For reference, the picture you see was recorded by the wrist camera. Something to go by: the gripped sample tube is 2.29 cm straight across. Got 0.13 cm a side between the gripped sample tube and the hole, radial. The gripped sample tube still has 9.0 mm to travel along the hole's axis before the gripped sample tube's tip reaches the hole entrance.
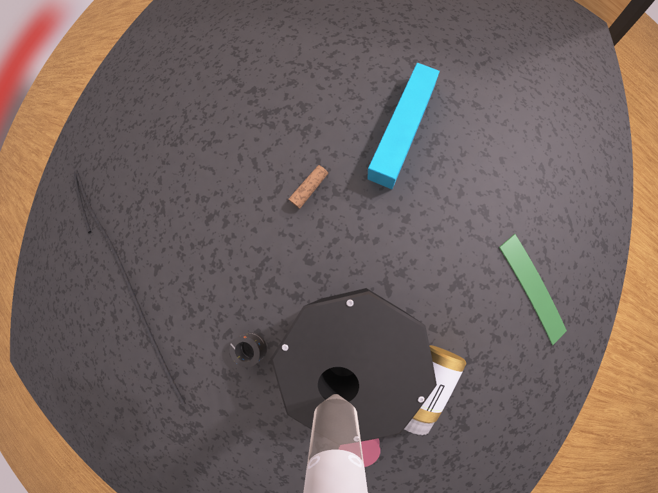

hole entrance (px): (338, 385)
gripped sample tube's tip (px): (335, 398)
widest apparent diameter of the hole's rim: 41 px
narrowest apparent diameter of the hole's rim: 37 px
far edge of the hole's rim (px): (334, 403)
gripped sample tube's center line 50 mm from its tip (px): (335, 451)
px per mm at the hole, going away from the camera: 1.5
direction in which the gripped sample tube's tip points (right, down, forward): [0.00, 0.00, 1.00]
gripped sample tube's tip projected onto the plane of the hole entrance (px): (336, 392)
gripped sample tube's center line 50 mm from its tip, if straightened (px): (325, 440)
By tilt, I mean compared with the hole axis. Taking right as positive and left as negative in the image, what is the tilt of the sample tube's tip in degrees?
-6°
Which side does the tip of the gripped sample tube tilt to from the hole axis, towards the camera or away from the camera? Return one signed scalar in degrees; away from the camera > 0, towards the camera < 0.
-5
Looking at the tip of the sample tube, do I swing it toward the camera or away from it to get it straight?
Away
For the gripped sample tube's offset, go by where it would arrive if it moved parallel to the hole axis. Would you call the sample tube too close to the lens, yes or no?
No
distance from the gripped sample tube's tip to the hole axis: 4.7 mm
